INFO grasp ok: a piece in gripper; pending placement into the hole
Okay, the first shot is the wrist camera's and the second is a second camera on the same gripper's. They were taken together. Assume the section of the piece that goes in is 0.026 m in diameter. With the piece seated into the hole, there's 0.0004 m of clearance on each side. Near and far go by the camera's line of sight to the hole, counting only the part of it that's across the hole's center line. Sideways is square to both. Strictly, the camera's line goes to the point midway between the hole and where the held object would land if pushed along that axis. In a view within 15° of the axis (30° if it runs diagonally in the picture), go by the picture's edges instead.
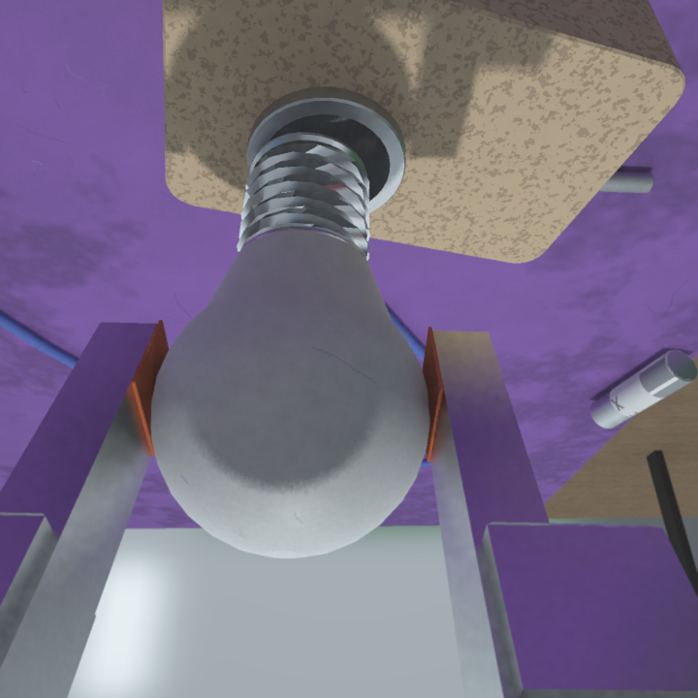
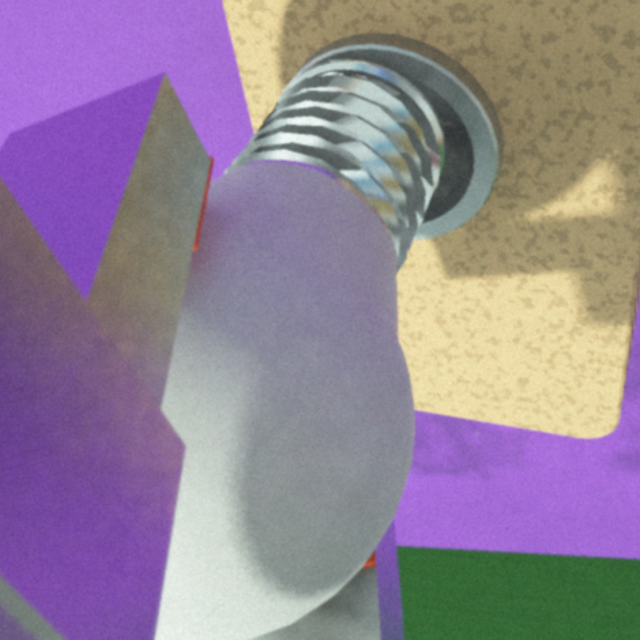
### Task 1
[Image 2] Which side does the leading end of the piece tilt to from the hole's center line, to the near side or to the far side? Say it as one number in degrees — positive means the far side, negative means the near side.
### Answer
1
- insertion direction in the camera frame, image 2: [0.34, -0.70, 0.63]
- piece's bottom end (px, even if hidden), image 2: (361, 137)
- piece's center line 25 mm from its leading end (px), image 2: (299, 245)
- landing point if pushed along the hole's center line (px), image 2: (364, 132)

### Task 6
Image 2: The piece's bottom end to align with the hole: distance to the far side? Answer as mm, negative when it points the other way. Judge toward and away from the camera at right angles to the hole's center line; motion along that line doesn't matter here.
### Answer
1.5

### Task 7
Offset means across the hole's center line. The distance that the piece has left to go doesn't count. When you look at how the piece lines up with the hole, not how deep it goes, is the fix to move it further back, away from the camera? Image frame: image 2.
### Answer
Yes
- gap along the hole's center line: 1.2 mm
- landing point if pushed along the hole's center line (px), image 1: (309, 174)
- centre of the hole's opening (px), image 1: (326, 168)
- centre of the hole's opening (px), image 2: (383, 152)
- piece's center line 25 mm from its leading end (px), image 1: (302, 272)
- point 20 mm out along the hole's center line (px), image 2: (339, 238)
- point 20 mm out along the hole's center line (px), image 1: (324, 241)
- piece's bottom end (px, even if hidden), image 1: (309, 178)
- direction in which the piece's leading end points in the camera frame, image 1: [0.01, -0.87, 0.50]
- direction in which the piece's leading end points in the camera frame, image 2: [0.35, -0.68, 0.64]

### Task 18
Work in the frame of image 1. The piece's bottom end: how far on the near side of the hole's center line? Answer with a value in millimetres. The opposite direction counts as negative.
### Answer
-1.9
